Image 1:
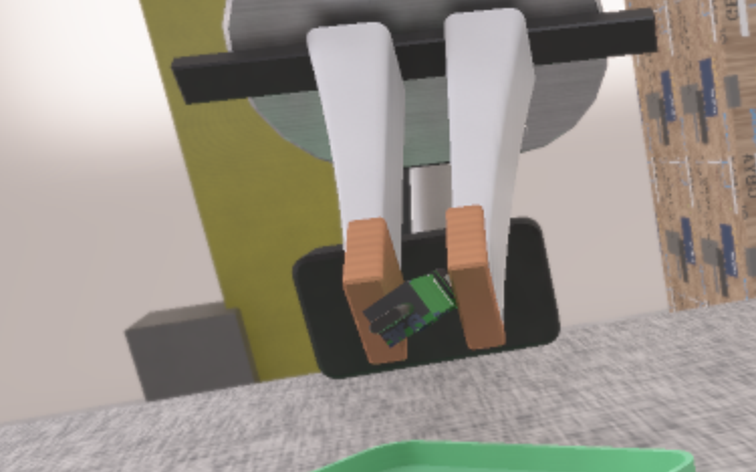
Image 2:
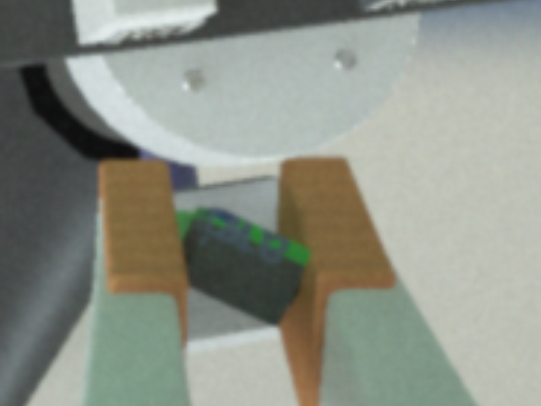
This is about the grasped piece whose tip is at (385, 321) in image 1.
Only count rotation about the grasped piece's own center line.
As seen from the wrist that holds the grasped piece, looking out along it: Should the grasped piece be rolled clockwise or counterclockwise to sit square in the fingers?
Counterclockwise
